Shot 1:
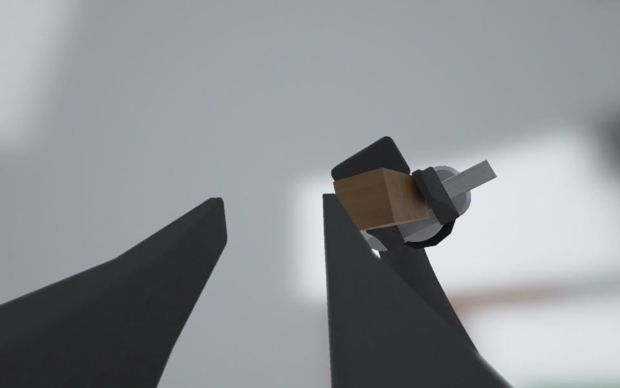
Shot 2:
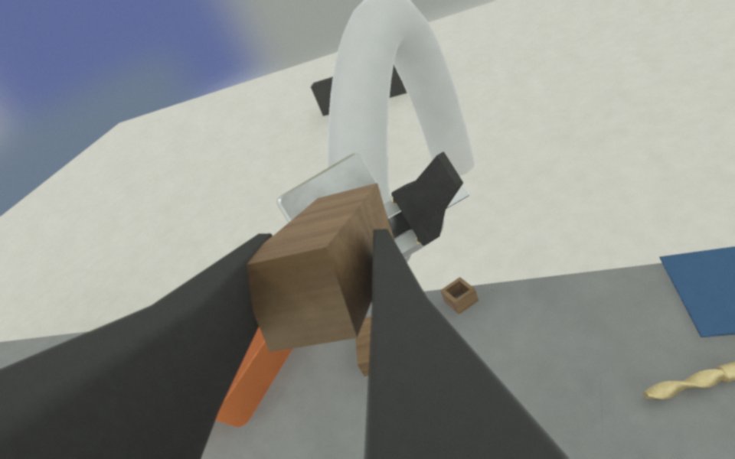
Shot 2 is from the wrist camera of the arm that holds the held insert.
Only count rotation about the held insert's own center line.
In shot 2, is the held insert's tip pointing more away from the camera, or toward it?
away
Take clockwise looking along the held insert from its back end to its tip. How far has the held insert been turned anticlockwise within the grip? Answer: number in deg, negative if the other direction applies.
14
